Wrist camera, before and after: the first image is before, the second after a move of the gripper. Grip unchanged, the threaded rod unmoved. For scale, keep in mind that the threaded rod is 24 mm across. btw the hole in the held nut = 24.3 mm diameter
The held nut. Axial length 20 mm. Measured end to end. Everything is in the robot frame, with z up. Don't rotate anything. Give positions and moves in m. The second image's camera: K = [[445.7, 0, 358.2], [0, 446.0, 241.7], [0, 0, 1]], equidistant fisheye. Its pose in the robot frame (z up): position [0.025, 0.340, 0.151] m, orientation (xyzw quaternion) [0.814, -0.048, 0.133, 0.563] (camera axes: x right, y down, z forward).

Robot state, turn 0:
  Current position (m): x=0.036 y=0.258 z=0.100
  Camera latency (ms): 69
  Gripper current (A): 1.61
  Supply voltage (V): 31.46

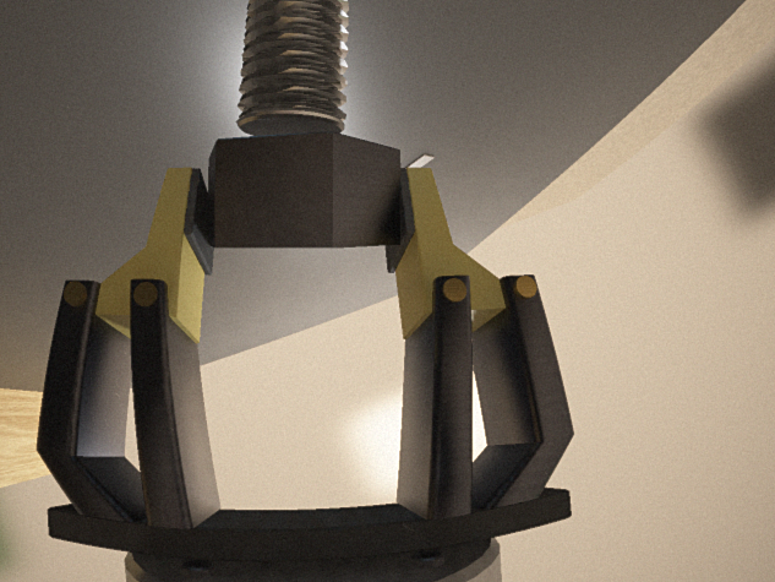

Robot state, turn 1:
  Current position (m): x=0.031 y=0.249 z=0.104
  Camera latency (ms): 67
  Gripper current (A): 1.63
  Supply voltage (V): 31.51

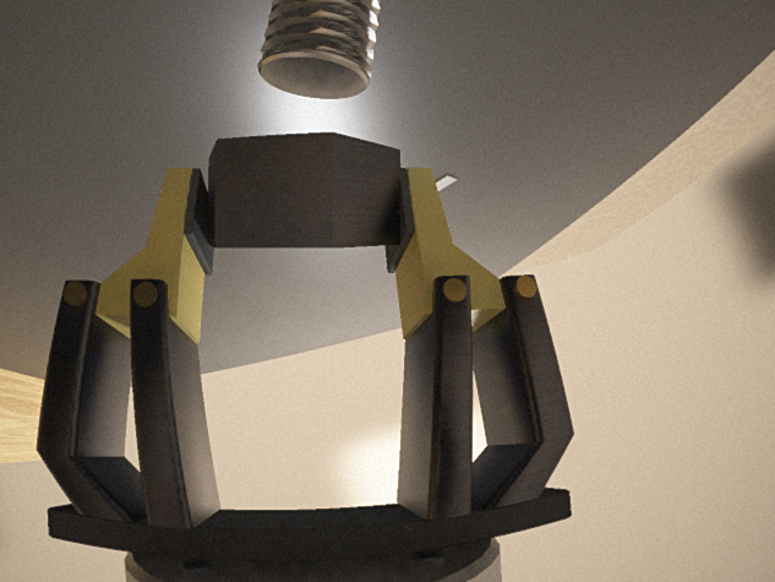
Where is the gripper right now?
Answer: x=0.031 y=0.249 z=0.104
